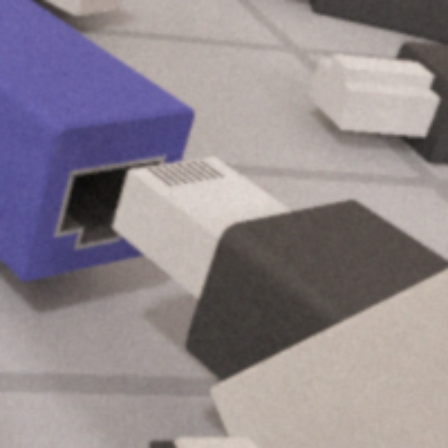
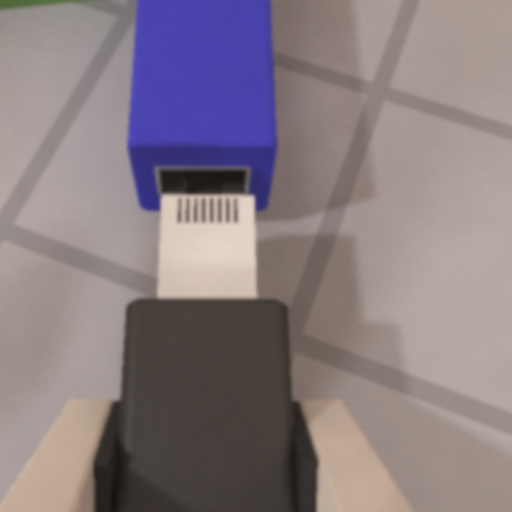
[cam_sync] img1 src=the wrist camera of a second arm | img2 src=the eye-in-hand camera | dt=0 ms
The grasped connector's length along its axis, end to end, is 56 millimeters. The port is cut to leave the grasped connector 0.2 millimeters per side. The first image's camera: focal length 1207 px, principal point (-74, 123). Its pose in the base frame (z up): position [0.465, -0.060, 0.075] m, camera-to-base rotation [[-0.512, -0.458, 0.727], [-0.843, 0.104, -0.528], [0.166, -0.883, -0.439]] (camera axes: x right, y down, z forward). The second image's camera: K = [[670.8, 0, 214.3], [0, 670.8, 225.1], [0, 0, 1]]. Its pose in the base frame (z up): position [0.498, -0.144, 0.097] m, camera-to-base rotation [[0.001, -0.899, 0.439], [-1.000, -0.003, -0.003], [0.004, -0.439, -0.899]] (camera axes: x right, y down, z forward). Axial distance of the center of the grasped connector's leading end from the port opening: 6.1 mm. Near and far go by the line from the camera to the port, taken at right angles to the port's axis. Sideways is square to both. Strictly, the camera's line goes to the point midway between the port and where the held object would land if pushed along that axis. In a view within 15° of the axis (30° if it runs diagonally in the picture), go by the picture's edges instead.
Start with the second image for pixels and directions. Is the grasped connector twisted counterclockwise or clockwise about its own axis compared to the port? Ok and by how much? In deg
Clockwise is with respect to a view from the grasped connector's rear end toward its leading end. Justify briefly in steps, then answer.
Across its leading end, its midline runs from (163, 206) to (252, 206)
Matched to the port, that would run from (163, 206) to (252, 206)
So it's rolled about 0°
=> 0 degrees

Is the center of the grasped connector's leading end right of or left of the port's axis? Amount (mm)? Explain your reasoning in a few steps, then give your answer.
Leading end at (207, 206), port at (202, 181)
Gap along the axis ≈ 6.1 mm
Pushed straight in, it lands at (208, 166)
Its miss has a component of 4.9 px right
Scale that way ≈ 7.29 px/mm
Offset = 4.9 / 7.29 = 0.7 mm
=> 0.7 mm right

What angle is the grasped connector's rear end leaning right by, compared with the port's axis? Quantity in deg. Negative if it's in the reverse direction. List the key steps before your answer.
Leading end at (207, 206)
30 mm back along its center line: (206, 446)
If it were straight, that would be at (206, 446)
The difference has a component of 0.0 px left
At about 9.02 px/mm, that's 0.0 / 9.02 = 0.0 mm
Its rear end leans asin(0.0 / 30) = 0° that way
=> 0

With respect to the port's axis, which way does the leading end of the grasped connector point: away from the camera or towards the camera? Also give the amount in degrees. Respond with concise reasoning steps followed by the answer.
Leading end at (207, 206)
30 mm back along its center line: (206, 446)
If it were straight, that would be at (206, 446)
The difference has a component of 0.0 px away from the camera
At about 1.29 px/mm, that's 0.0 / 1.29 = 0.0 mm
Its rear end leans asin(0.0 / 30) = 0° that way
=> 0 degrees

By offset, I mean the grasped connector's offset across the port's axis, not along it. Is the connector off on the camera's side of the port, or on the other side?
the camera's side

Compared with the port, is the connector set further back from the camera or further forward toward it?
Further forward
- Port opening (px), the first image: (110, 195)
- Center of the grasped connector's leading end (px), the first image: (162, 190)
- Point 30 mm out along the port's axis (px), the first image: (322, 367)
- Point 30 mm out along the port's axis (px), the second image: (200, 398)
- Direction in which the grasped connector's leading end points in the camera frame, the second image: [0.00, -0.90, 0.44]
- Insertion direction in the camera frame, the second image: [0.00, -0.90, 0.44]
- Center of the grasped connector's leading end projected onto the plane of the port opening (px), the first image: (124, 161)
